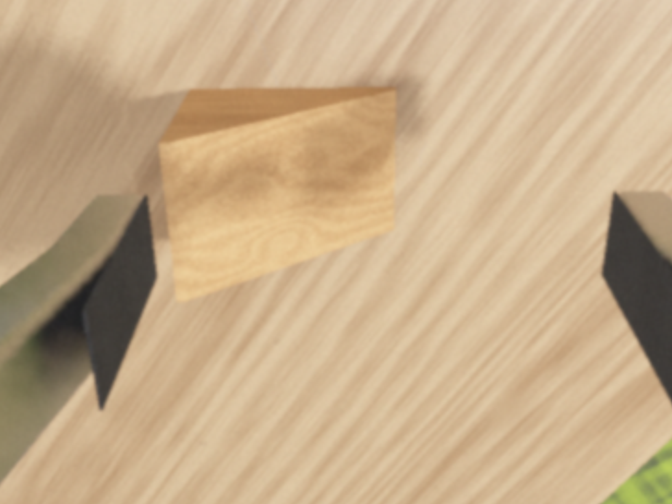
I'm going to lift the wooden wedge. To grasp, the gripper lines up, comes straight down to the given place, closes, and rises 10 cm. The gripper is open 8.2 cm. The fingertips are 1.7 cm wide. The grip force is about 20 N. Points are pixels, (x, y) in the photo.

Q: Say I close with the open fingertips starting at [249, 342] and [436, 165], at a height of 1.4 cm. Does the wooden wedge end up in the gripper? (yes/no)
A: no
